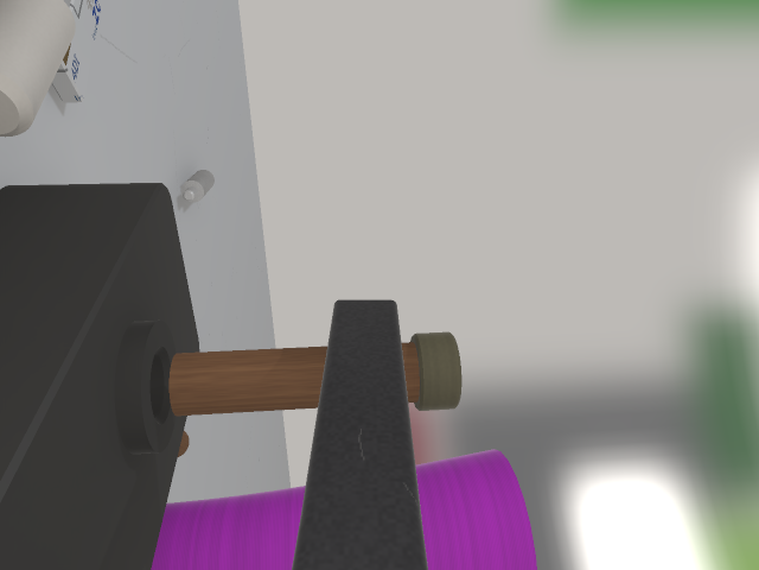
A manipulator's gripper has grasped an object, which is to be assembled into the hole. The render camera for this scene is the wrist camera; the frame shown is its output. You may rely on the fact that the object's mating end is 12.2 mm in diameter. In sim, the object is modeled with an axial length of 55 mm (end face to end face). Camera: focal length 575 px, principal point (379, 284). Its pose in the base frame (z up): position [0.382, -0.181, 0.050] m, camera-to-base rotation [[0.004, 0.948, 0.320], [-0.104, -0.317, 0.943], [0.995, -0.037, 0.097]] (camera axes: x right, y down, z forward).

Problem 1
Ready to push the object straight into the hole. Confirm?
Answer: Yes. It's lined up and straight, so guide it straight in.
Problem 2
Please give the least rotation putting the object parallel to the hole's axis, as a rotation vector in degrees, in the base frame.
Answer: [0, 0, 0]
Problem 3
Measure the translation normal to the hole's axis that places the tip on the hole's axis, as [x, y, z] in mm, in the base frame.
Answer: [0.0, 0.0, 0.0]
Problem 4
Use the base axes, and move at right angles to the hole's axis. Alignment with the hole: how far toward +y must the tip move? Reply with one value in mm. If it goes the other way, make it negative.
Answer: 0
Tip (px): (177, 384)
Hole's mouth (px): (161, 385)
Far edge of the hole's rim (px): (170, 384)
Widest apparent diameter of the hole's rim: 65 px
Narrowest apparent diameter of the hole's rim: 18 px
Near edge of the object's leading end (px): (169, 384)
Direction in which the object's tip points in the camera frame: [-0.99, 0.04, -0.10]
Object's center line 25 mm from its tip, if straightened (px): (305, 377)
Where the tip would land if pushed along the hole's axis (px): (161, 385)
